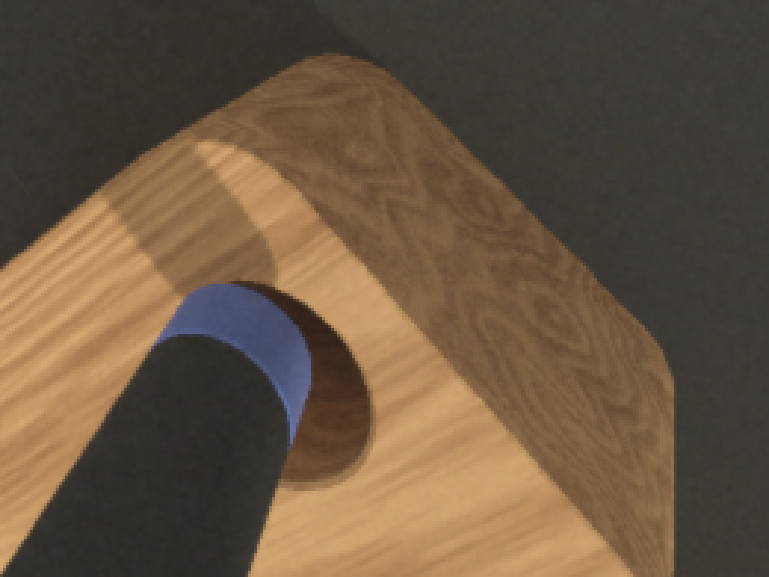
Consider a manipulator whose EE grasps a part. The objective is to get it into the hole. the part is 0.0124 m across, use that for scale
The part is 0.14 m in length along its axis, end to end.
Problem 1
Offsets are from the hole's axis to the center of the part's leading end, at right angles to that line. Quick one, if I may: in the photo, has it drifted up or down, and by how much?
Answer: Up, 6.6 mm
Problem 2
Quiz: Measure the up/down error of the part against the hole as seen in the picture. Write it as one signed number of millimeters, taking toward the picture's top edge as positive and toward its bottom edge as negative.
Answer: +6.6 mm
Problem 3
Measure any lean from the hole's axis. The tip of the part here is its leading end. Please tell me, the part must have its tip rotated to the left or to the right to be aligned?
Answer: To the right.
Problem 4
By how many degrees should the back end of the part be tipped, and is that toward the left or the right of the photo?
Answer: 7°, toward the left.
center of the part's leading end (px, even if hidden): (240, 347)
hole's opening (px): (263, 381)
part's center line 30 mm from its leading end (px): (164, 505)
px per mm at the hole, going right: 10.9
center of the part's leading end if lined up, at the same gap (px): (237, 415)
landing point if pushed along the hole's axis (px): (267, 317)
